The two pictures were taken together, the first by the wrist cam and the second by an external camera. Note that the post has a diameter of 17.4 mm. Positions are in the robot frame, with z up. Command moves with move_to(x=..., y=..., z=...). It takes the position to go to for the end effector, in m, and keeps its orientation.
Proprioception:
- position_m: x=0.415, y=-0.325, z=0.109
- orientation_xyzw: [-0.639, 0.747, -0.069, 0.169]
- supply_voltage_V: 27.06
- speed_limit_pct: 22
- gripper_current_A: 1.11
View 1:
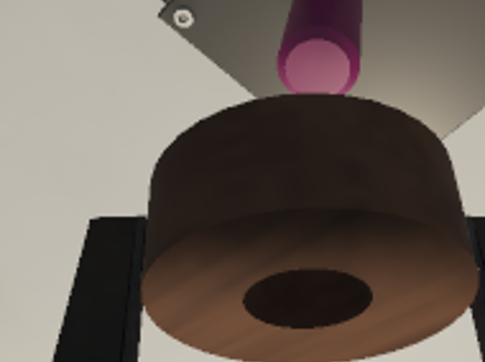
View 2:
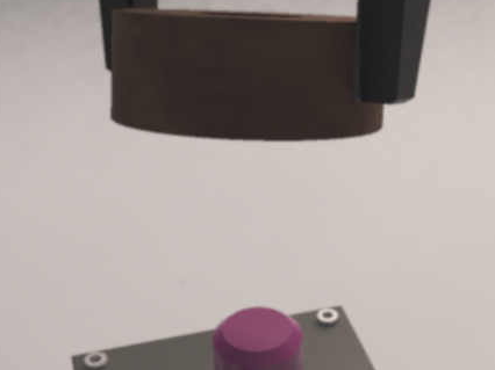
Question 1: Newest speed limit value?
22%
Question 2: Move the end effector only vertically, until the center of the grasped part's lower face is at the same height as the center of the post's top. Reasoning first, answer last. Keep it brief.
Now at x=0.415, y=-0.325, z=0.109
Move by x=0.000, y=0.000, z=-0.045
x: 0.415 + 0.000 = 0.415
y: -0.325 + 0.000 = -0.325
z: 0.109 - 0.045 = 0.064
Answer: move_to(x=0.415, y=-0.325, z=0.064)
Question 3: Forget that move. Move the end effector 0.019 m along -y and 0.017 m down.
move_to(x=0.415, y=-0.344, z=0.092)
